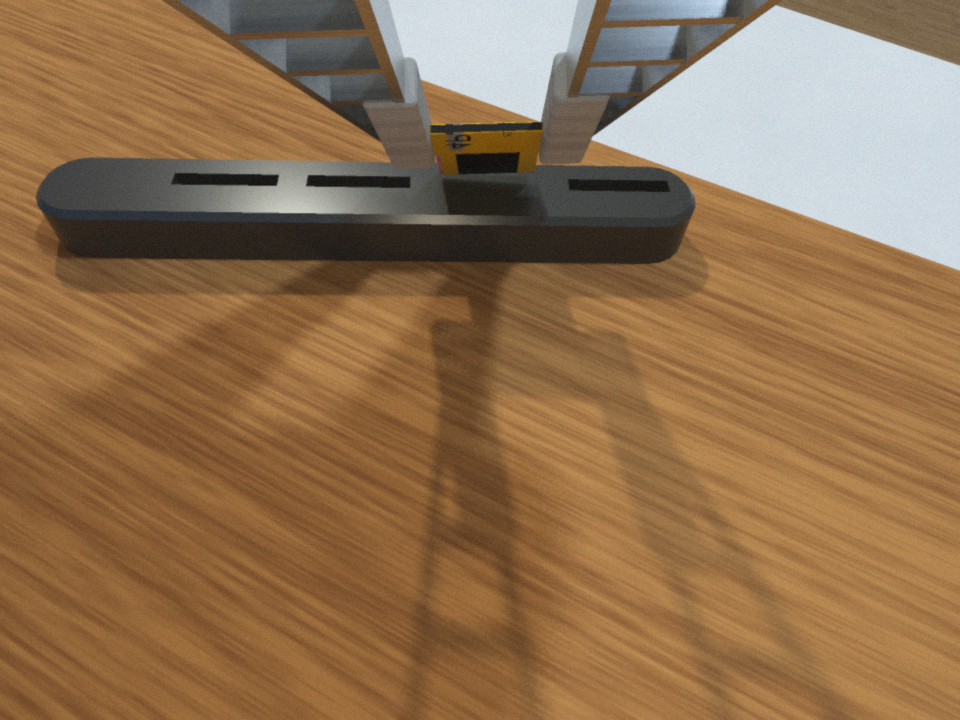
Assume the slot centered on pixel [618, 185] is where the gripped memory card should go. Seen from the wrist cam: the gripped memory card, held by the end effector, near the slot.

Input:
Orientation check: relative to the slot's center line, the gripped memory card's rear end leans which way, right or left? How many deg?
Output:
right, 2°

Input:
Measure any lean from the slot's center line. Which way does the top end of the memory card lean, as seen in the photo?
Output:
Right

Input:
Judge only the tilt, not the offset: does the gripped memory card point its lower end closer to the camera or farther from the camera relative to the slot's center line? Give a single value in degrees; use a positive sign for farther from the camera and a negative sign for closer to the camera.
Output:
35

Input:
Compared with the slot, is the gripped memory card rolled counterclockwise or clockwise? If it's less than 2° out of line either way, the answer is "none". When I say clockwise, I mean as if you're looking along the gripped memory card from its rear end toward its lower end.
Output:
none
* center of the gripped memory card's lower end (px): (487, 169)
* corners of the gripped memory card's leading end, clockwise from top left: (440, 167), (533, 164), (534, 172), (440, 175)
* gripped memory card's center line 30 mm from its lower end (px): (486, 130)
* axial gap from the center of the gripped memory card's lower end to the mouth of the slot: 2 mm
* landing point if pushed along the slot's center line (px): (486, 177)
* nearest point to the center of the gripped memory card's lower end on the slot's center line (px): (620, 178)
